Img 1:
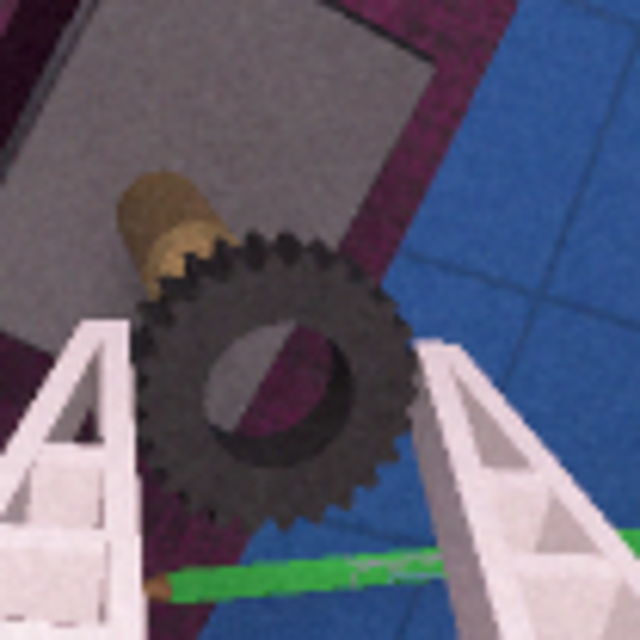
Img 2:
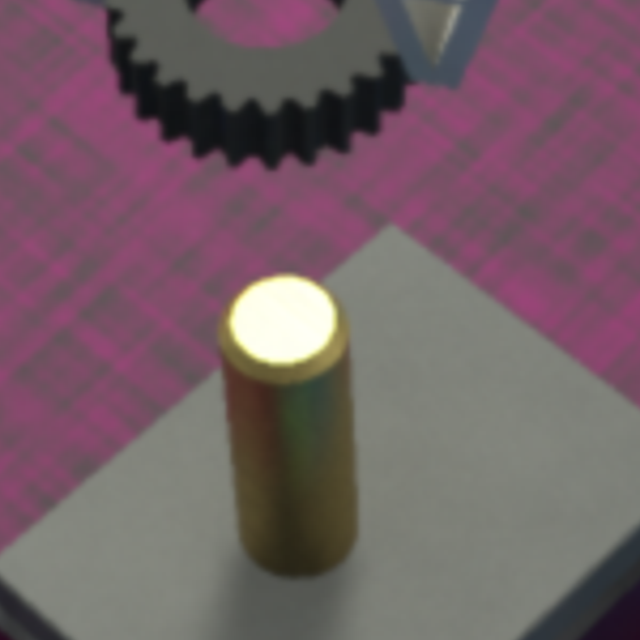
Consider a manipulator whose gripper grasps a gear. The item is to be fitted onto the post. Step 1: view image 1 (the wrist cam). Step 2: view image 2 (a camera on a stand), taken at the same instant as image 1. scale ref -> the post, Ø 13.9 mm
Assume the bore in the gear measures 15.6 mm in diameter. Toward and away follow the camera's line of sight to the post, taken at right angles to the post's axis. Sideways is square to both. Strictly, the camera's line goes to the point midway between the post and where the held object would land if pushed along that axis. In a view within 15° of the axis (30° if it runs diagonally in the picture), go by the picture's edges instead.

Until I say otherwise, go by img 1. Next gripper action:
Swing the gear's tail end 4 deg to the near side, pivoting on its leading end. Move the gear 0.7 mm to the far side. Then push it straight on.
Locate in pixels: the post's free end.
[199, 277]
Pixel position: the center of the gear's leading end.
[259, 367]
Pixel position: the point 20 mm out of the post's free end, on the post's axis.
[223, 317]
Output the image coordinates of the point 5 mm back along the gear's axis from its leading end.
[270, 383]
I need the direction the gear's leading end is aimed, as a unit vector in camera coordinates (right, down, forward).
[-0.11, -0.33, 0.94]
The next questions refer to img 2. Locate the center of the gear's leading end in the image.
[266, 41]
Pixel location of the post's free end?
[283, 319]
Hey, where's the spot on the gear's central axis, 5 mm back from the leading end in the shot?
[266, 9]
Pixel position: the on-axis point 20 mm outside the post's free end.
[274, 202]
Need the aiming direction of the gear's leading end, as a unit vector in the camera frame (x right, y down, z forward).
[0.01, 0.63, 0.77]
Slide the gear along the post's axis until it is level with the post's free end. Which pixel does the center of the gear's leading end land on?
[286, 313]
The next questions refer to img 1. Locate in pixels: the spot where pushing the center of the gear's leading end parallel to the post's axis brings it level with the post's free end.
[200, 270]
